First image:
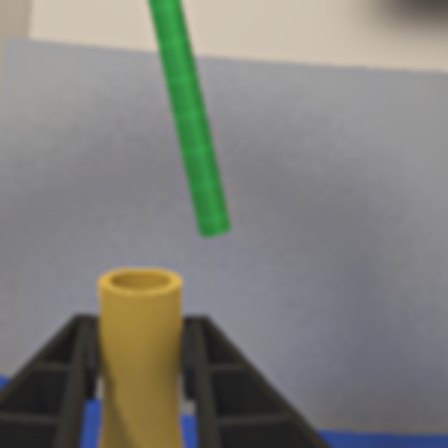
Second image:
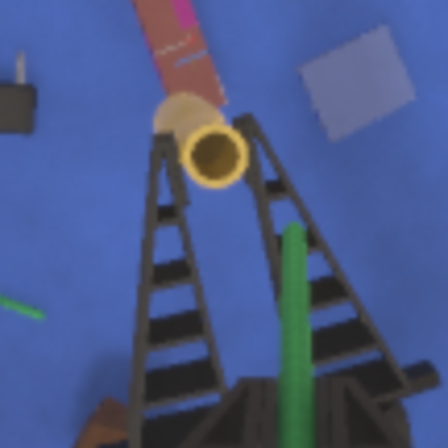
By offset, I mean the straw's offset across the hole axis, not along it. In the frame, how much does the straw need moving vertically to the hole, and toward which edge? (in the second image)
17 mm, toward the top edge
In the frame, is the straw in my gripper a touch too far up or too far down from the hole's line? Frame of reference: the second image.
down
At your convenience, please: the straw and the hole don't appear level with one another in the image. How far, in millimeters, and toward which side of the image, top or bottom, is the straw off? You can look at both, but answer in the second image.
Toward the bottom, 17 mm
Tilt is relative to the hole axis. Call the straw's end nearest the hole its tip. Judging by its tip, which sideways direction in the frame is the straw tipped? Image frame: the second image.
Right
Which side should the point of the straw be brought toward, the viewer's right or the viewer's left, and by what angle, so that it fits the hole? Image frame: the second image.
The viewer's left, 12°
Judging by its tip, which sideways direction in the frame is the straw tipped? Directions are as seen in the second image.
Right
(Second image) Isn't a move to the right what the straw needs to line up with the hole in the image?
No
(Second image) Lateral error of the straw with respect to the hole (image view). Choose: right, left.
Right
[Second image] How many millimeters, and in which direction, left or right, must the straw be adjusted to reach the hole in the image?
17 mm, left
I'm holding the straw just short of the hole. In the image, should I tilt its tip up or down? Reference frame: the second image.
Down
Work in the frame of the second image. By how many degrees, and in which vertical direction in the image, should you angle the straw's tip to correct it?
5° down
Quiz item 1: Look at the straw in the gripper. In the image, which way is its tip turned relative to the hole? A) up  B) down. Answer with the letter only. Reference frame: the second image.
A
